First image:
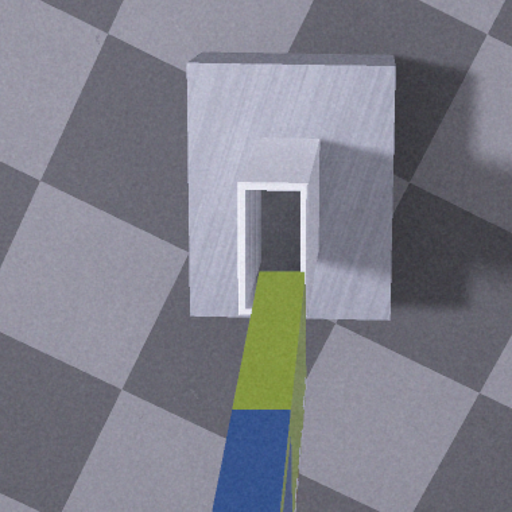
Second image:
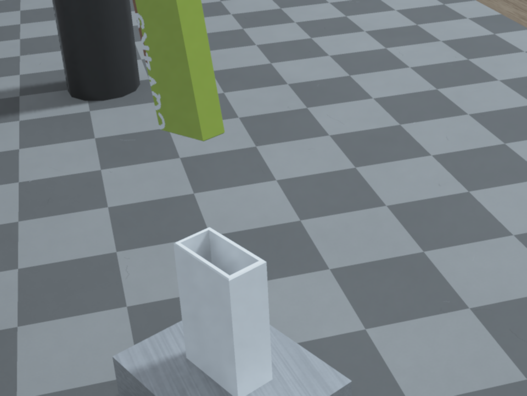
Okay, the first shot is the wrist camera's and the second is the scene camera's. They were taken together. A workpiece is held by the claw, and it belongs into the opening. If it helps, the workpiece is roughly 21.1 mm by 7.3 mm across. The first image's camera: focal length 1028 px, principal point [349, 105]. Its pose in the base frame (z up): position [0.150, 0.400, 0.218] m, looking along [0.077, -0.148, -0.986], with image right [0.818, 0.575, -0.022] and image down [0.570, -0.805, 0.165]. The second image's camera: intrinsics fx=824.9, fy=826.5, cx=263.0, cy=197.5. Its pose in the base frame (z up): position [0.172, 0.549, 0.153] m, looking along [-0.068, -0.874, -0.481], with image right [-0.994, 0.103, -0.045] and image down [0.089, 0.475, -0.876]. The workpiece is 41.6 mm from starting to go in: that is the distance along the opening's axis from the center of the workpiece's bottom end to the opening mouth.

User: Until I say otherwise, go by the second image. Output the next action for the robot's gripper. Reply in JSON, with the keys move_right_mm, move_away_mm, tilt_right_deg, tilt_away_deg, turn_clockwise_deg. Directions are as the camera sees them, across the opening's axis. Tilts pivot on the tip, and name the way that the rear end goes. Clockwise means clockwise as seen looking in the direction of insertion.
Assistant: {"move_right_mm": 4.7, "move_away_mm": 3.2, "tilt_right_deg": 5, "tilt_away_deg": -6, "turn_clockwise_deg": 0}
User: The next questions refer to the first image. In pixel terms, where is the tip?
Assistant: [283, 329]
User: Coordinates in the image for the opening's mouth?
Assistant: [272, 250]
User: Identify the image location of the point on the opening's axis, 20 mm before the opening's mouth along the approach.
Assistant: [262, 283]
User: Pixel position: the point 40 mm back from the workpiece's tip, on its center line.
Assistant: [261, 494]
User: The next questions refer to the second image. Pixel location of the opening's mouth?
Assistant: [218, 251]
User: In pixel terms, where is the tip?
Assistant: [191, 131]
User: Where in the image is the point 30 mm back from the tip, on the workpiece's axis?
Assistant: [170, 23]
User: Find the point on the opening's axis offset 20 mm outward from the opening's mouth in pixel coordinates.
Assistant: [213, 193]
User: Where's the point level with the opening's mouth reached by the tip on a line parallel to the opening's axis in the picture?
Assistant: [203, 258]
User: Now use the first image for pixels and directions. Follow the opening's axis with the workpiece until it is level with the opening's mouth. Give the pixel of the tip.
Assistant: [300, 251]
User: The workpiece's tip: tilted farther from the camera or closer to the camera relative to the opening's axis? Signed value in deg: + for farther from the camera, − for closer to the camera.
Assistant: -8.0
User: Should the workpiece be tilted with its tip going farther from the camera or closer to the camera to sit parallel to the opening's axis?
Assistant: farther
